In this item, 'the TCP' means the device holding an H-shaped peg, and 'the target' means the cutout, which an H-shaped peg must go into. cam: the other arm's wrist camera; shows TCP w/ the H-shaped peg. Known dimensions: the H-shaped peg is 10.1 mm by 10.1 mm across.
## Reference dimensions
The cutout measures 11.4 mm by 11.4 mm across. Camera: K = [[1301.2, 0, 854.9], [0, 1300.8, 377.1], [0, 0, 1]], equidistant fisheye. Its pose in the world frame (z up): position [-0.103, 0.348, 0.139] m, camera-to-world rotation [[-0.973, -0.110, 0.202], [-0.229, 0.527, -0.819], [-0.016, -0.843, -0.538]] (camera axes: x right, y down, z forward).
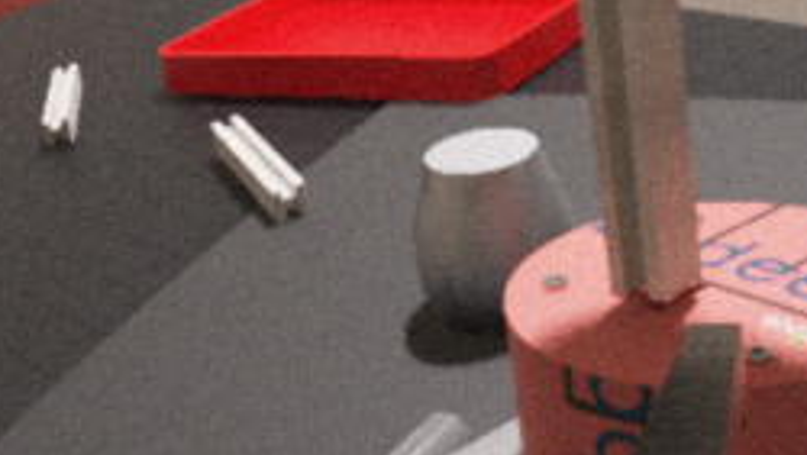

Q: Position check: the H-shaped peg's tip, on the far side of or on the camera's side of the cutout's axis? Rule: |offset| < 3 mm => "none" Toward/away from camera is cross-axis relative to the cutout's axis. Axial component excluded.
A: camera's side
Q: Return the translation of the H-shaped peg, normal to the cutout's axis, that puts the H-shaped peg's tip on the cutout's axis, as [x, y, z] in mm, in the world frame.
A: [1.4, -3.7, -0.2]
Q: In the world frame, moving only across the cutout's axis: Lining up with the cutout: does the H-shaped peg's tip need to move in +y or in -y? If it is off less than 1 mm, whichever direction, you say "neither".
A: -y
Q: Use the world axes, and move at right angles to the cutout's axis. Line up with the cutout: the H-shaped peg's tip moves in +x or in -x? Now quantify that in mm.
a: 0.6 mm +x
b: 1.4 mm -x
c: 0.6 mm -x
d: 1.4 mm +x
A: d
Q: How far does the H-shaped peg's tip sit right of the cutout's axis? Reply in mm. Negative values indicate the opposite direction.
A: -0.1
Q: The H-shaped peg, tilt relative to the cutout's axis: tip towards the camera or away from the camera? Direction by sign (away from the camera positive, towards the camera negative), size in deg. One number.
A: -4.0
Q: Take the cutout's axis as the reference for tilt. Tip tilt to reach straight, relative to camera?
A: 4.0° away from the camera.
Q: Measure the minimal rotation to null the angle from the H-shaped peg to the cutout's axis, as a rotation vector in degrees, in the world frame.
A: [-2, -5, 0]
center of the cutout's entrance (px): (657, 288)
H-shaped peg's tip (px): (657, 287)
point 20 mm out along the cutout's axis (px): (652, 167)
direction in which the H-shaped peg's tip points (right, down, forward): [0.04, 0.90, 0.43]
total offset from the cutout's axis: 3.9 mm
